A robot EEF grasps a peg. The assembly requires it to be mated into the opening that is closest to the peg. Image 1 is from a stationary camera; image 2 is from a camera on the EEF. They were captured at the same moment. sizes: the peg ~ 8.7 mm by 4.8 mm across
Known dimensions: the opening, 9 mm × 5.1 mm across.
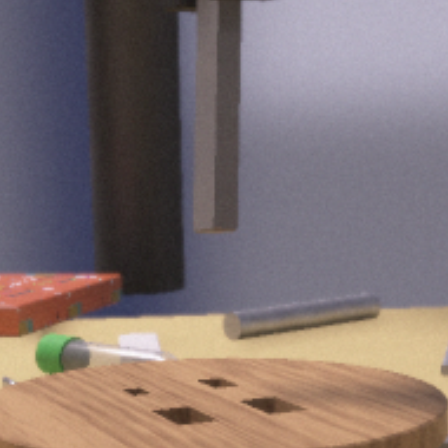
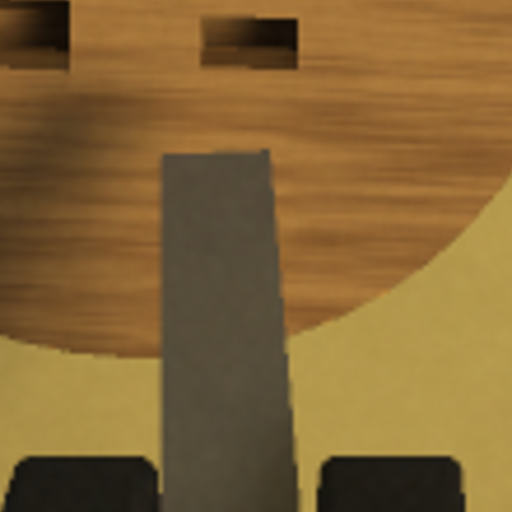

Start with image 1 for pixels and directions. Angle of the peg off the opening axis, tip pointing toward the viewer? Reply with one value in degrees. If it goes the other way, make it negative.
7.9
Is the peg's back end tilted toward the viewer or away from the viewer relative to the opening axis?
away
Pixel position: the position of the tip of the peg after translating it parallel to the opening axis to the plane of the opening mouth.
(219, 383)
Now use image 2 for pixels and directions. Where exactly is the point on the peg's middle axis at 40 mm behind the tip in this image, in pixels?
(230, 496)
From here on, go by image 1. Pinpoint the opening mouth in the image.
(217, 383)
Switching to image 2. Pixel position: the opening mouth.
(249, 43)
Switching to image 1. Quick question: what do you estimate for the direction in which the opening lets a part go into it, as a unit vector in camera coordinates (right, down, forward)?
[0.03, 0.99, 0.13]
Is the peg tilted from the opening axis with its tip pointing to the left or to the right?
left
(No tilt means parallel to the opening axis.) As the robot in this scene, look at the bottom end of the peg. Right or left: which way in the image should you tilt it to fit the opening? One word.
right
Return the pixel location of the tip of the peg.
(214, 232)
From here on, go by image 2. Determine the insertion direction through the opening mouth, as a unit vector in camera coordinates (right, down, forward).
[0.00, -0.44, 0.90]
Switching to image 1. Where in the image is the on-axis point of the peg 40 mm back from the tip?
(219, 15)
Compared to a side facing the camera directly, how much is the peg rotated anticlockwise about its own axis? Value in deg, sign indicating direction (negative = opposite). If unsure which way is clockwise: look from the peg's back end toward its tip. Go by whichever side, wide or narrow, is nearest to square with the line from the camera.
26.3
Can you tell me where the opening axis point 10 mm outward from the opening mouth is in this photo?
(216, 330)
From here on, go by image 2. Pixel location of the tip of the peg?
(216, 175)
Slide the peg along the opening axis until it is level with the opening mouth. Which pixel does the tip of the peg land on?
(242, 42)
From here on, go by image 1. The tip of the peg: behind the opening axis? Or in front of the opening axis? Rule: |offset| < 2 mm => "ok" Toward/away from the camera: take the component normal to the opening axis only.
ok
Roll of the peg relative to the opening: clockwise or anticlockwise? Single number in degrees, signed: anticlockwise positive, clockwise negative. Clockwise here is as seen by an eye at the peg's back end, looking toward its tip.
2.6
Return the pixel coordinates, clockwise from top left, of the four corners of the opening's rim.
(195, 380), (220, 377), (240, 385), (215, 388)
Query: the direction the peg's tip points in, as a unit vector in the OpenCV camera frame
[-0.02, 1.00, 0.00]
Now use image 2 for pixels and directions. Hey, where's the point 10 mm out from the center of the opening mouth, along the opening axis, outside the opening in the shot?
(241, 85)
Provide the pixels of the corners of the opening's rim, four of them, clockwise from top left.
(200, 15), (298, 19), (297, 70), (200, 66)
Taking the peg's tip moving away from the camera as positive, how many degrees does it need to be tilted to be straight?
4.5°
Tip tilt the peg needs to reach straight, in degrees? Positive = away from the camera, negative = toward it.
+4.5°
